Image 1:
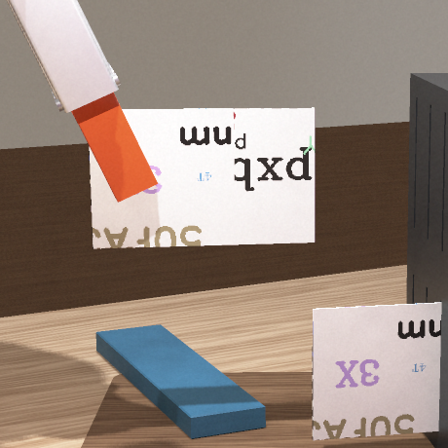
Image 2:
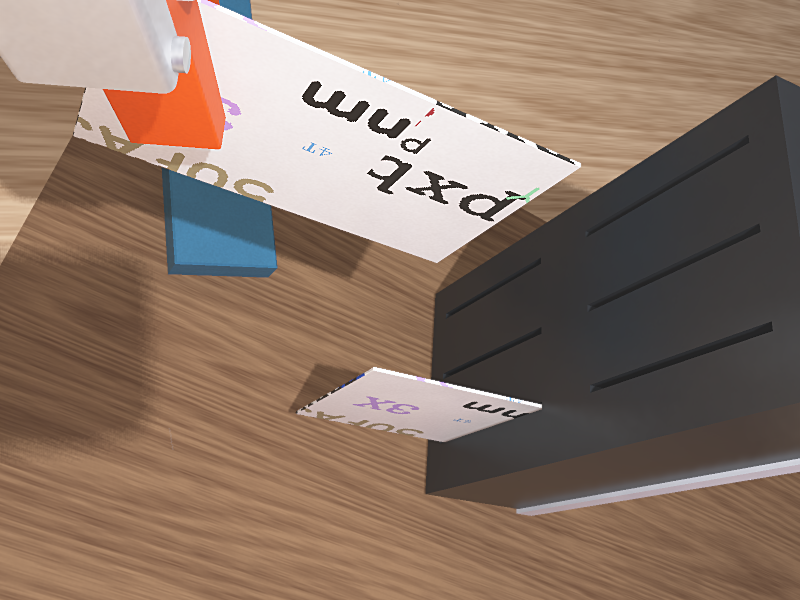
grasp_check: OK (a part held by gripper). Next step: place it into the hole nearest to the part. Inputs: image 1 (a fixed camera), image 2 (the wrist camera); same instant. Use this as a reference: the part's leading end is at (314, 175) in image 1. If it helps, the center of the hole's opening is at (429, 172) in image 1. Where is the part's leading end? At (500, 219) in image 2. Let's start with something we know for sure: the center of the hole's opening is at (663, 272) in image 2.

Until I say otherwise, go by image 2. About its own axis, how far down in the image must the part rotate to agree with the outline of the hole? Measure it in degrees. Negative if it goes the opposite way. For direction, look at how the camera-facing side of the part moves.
-2
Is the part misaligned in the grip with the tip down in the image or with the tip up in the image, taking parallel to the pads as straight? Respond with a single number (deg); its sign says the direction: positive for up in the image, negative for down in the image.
-5
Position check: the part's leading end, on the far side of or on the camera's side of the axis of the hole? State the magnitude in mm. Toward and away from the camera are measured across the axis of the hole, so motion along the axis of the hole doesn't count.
0.0 mm
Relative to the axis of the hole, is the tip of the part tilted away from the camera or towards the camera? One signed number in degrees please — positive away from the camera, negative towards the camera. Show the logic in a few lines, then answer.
Tip at (500, 219)
50 mm back along its center line: (283, 136)
If it were straight, that would be at (281, 147)
The difference has a component of 2.1 px away from the camera
At about 1.22 px/mm, that's 2.1 / 1.22 = 1.7 mm
Its tail end leans asin(1.7 / 50) = 2° that way, so its tip points towards the camera
Answer: -2
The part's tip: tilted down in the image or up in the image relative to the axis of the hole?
Down
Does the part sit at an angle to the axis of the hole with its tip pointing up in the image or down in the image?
Down
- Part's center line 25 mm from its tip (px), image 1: (251, 177)
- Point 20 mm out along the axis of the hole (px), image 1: (380, 174)
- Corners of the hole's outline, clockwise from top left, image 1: (429, 105), (431, 105), (428, 239), (427, 238)
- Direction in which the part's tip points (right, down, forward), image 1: [0.97, -0.03, 0.23]
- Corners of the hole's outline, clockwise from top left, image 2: (588, 304), (758, 223), (759, 232), (588, 311)
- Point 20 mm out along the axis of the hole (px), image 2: (597, 251)
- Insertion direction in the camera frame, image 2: [0.88, 0.24, 0.40]
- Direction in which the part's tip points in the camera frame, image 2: [0.88, 0.29, 0.38]
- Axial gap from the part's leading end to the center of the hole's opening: 46.7 mm
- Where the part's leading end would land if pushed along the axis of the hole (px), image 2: (663, 273)
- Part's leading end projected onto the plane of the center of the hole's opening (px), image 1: (429, 173)
